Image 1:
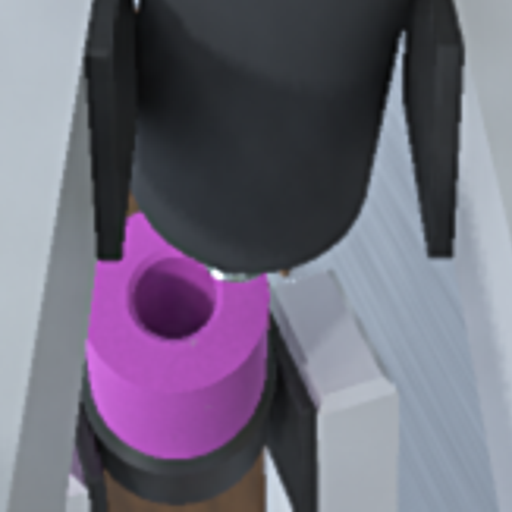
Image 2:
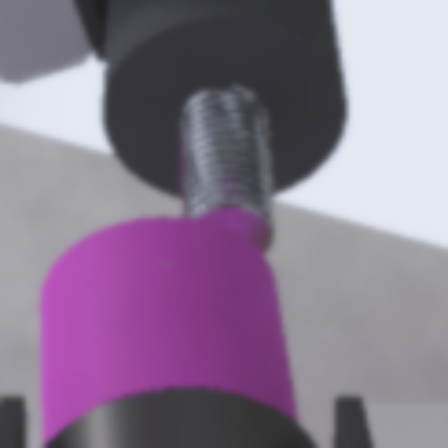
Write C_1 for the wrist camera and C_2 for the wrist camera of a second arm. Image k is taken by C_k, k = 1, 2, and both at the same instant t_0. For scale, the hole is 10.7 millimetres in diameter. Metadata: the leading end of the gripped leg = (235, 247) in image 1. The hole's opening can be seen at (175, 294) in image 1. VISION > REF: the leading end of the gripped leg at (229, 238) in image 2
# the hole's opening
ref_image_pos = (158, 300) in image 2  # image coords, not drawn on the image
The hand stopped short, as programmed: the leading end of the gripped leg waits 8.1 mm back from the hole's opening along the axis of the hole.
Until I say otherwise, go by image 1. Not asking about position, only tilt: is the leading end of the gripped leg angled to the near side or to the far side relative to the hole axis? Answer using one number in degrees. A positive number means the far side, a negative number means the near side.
-2

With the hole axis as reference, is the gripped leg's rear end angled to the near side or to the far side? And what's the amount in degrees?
far side, 2 degrees

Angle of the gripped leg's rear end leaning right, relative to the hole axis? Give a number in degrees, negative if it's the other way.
4

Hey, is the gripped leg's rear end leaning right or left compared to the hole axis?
right

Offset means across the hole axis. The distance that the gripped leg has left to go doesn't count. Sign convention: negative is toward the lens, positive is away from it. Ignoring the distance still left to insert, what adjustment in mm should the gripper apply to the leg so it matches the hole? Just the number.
-2.1

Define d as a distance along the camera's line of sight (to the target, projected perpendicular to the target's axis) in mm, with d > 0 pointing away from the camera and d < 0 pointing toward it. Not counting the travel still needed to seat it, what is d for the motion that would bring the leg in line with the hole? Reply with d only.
-2.1
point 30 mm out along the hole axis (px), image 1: (170, 174)
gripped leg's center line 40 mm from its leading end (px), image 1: (263, 56)
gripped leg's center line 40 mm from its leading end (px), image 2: (221, 14)
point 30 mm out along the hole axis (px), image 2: (141, 109)
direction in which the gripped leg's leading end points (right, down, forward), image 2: [-0.01, 0.64, -0.77]
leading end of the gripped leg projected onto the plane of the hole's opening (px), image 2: (237, 294)
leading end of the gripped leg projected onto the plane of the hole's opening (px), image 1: (235, 277)

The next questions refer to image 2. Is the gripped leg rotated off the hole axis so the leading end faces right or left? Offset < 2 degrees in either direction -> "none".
left

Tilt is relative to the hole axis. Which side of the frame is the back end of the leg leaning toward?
Right
